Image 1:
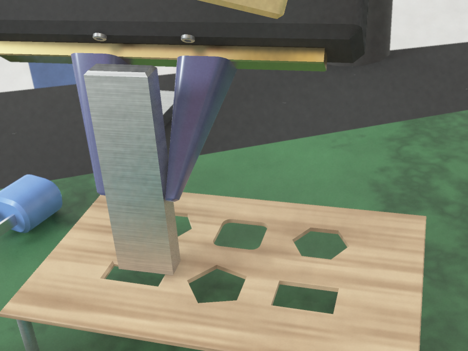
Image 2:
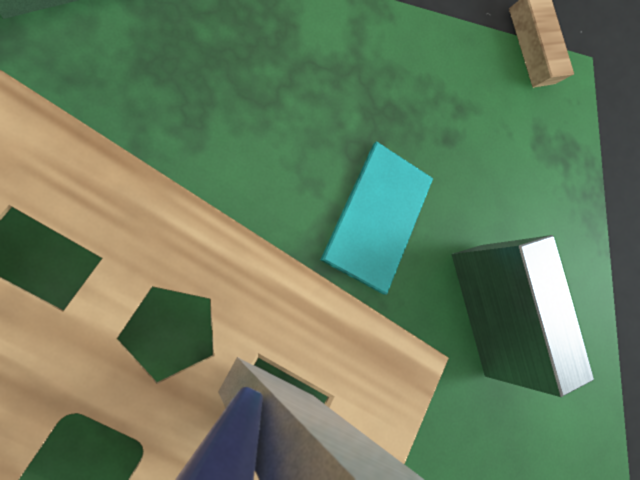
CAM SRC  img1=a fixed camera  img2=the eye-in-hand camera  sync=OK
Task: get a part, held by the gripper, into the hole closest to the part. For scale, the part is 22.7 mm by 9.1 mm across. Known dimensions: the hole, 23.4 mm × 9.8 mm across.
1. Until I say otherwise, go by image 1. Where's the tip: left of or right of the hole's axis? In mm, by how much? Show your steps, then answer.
Tip at [150, 267], hole at [135, 273]
Gap along the axis ≈ 2.9 mm
Pushed straight in, it lands at [151, 273]
Its miss has a component of 15.8 px right
Scale that way ≈ 2.54 px/mm
Offset = 15.8 / 2.54 = 6.2 mm
Answer: 6.2 mm right

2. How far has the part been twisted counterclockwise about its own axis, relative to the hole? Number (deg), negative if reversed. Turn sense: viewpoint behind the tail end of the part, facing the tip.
2

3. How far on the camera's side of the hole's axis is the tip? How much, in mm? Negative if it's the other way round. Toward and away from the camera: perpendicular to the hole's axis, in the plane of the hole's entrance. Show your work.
Image 1: tip at [150, 267], hole at [135, 273]
Image 2: tip at [266, 392], hole at [286, 395]
Let g be the gap along the axis, d the offset away from image 1's camera, and s the offset to the right in image 1
s ≈ 6.2 mm
In image 1 it looks 1.2 mm out along the axis: 0.8 g + 0.61 d - 0.01 s = 1.2
In image 2 it looks 2.7 mm across the axis (down is positive): 0.77 d + 0.64 s = 2.7
Solving: g = 2.8 mm, d = -1.6 mm
Answer: 1.6

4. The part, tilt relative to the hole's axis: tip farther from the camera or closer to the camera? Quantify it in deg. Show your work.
If it were straight, the part would be seen about 53° from end-on
It's seen about 53° from end-on
Its tail end leans 53 - 53 = 0°
Answer: 0 degrees
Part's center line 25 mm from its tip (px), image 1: [142, 214]
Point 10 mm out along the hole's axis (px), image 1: [131, 253]
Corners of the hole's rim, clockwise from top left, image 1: [113, 262], [166, 269], [157, 284], [103, 277]
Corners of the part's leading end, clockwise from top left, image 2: [238, 362], [305, 396], [293, 421], [224, 388]
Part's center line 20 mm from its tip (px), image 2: [287, 415]
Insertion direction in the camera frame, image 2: [-0.34, 0.13, 0.93]
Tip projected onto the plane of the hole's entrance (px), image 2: [263, 390]

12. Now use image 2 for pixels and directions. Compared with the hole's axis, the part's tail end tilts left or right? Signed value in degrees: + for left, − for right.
0
